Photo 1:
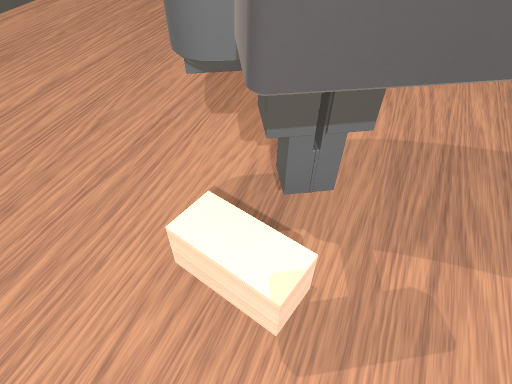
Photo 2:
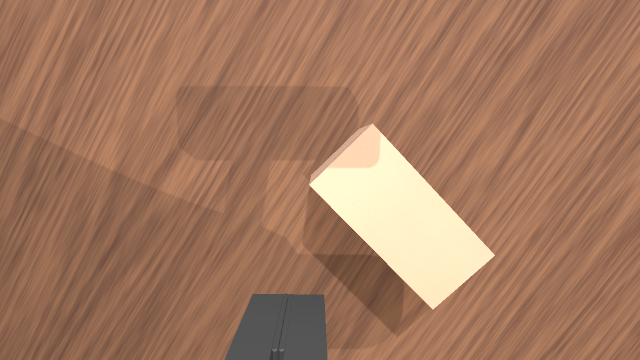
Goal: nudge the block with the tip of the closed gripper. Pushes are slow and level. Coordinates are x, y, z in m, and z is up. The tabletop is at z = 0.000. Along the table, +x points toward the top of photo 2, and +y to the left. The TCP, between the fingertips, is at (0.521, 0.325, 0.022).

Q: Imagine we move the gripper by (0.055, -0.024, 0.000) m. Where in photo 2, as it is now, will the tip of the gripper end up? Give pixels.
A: (351, 182)

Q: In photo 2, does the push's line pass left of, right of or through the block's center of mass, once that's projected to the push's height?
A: Left of it

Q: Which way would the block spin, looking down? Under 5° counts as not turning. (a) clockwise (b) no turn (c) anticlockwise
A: a

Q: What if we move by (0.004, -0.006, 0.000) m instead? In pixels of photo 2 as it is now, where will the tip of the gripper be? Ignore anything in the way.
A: (304, 311)

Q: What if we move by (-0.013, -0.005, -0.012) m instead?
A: (303, 330)
